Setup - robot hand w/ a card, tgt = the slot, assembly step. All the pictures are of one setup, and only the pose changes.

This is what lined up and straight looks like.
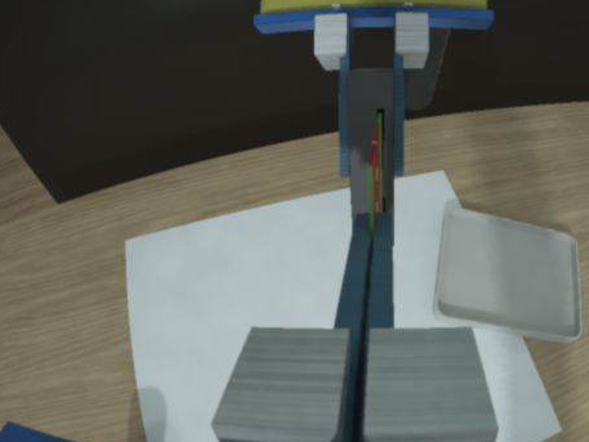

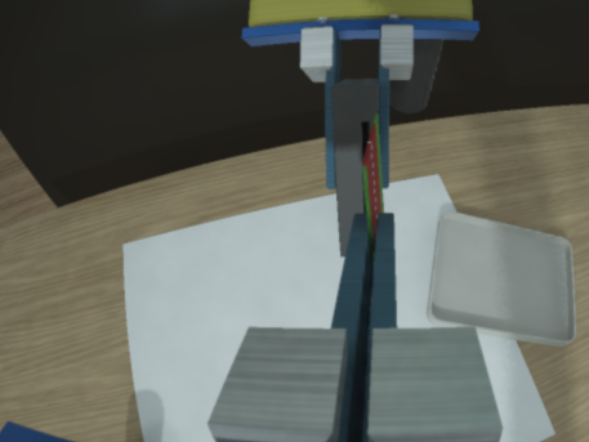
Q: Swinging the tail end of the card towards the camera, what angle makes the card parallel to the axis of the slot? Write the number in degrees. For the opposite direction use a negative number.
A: 0
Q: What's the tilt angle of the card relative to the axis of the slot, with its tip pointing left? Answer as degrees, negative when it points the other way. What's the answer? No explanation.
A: 0
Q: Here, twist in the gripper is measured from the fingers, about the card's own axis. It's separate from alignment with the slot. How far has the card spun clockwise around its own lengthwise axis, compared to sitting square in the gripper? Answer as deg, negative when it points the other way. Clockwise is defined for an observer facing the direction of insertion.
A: -3
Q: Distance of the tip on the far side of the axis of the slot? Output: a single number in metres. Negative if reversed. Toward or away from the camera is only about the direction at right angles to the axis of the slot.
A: -0.0070
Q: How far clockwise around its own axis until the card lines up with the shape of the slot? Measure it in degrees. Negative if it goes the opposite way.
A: +3

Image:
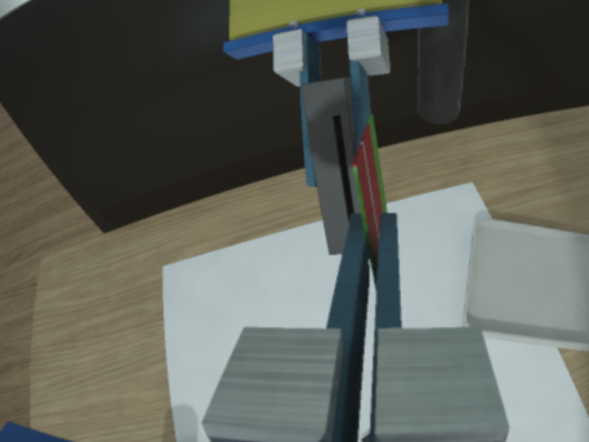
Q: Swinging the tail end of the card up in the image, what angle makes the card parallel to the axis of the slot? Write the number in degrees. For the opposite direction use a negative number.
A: +3
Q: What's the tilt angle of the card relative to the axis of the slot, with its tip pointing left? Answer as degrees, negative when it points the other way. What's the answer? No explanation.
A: +7
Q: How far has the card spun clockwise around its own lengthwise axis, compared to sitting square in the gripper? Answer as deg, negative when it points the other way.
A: -8
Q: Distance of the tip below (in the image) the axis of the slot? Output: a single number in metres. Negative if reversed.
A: -0.0023
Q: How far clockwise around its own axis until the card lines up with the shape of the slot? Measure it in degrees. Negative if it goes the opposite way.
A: +1

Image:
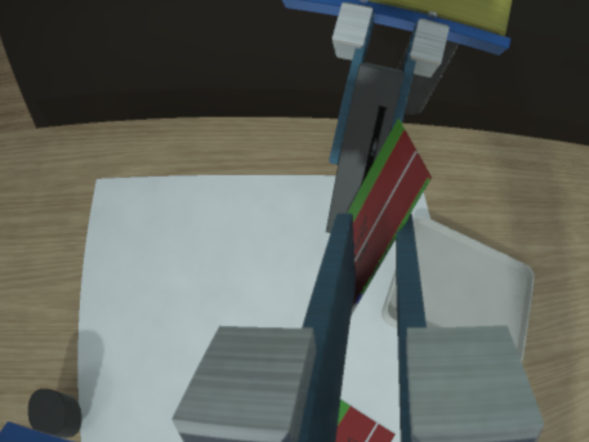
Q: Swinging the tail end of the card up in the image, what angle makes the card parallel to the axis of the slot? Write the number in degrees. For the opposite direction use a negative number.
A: +1
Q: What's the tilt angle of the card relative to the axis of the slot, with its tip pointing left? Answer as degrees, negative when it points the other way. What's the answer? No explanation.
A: +4
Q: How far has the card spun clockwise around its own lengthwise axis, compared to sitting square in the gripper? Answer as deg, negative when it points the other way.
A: +29
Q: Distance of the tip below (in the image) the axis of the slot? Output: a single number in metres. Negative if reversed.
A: +0.0005
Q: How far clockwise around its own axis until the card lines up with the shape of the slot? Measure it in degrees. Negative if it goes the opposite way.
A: -15

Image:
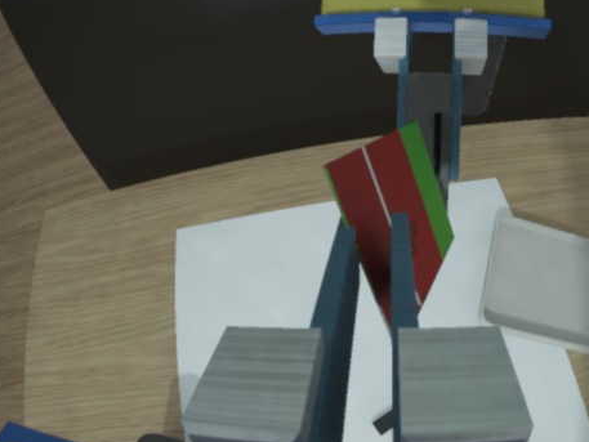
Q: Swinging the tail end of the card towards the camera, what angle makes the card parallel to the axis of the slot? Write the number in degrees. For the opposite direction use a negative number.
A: 0
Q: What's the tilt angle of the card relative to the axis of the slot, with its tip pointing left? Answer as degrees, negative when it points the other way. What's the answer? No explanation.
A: -11
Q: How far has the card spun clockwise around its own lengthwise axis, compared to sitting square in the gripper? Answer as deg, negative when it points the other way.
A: -20
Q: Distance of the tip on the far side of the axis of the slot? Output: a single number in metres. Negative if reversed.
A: 0.0000
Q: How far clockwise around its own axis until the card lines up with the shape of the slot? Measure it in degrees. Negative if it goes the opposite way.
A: +20

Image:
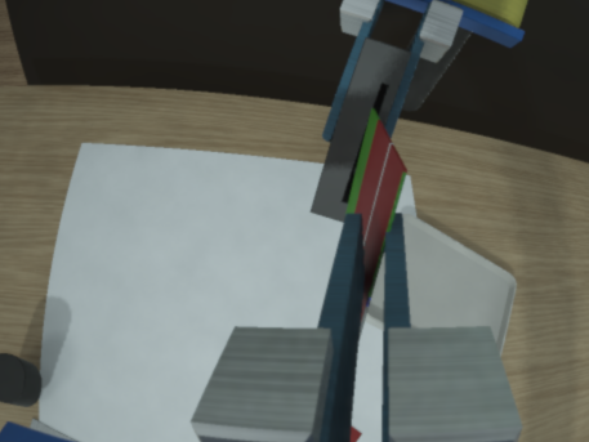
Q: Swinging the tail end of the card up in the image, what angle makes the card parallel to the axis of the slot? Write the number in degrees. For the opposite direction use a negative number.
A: +3
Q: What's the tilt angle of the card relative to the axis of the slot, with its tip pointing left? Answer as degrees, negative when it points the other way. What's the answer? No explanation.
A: +7
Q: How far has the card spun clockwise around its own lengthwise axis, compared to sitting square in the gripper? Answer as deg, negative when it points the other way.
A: +15
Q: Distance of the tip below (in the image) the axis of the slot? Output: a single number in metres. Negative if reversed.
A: +0.0093
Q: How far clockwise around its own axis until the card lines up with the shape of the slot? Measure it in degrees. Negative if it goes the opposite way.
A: +4

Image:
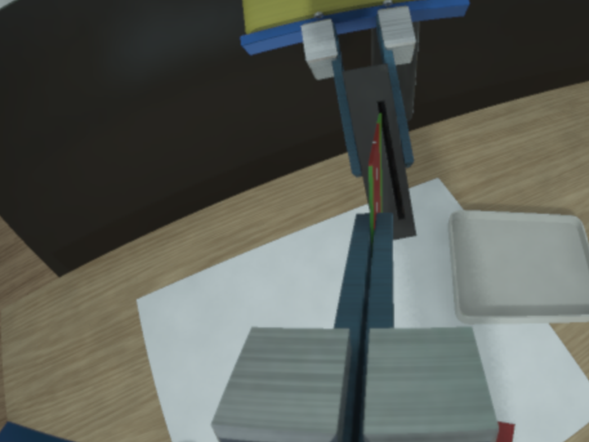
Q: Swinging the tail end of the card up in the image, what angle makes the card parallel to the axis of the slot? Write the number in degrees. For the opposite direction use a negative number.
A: +4
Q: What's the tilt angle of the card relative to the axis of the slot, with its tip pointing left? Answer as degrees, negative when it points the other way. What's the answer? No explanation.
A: -4
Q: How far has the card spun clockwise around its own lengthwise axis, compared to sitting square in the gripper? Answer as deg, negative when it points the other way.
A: 0
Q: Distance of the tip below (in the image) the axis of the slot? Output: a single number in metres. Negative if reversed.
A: +0.0039
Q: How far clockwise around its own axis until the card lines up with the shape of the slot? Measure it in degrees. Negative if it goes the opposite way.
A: -9
